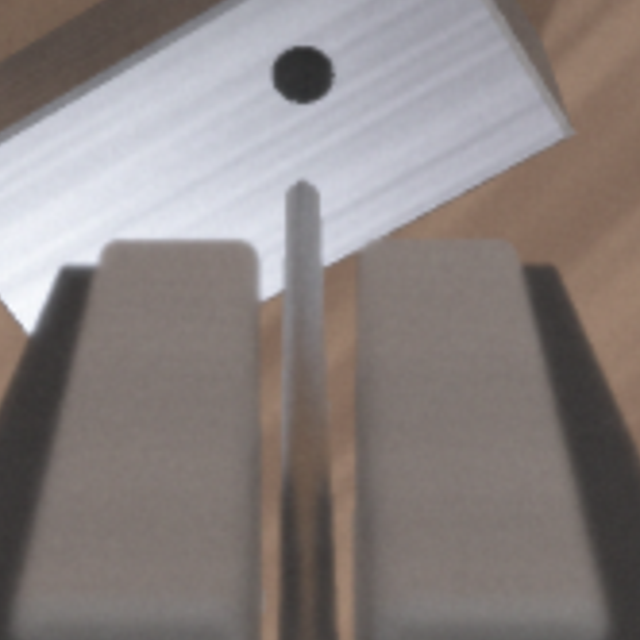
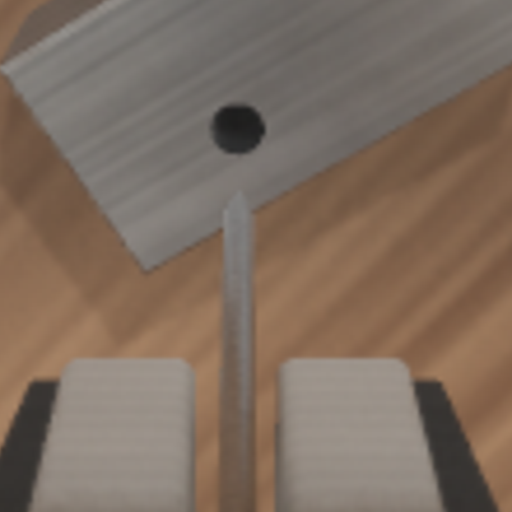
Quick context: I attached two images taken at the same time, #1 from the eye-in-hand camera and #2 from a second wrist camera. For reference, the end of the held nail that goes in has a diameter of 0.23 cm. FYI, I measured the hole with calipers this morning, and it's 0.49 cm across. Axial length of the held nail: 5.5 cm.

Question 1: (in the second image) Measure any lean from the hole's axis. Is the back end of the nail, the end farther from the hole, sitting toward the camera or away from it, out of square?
Away from it
